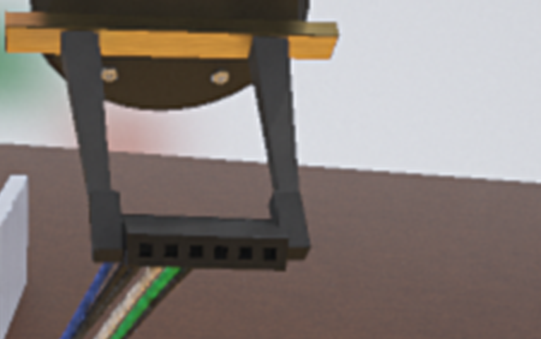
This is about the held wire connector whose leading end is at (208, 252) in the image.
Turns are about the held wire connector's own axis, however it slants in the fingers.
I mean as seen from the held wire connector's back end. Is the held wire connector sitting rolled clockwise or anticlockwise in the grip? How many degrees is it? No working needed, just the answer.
2° anticlockwise
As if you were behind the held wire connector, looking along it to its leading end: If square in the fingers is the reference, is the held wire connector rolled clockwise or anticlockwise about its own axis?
Anticlockwise
